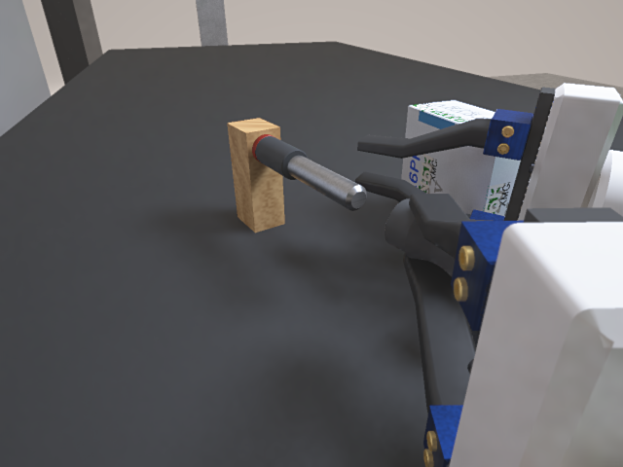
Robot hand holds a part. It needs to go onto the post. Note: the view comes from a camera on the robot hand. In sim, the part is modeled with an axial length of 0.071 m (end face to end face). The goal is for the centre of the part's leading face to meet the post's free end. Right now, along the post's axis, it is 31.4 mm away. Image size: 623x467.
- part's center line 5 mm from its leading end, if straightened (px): [409, 226]
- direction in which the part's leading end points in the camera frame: [-0.67, -0.39, 0.63]

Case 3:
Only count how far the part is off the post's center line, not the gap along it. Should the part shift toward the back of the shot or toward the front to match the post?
Toward the back

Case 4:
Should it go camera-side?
No.
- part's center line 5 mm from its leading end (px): [410, 226]

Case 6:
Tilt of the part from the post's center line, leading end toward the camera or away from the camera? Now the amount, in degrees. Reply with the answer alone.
toward, 8.4 deg
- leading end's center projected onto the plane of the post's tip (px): [353, 196]
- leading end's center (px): [400, 221]

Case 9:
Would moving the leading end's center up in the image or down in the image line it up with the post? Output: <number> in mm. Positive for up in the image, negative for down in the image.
0
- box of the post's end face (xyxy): [351, 191, 366, 208]
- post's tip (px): [358, 199]
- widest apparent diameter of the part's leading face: 50 px
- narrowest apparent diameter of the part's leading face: 25 px
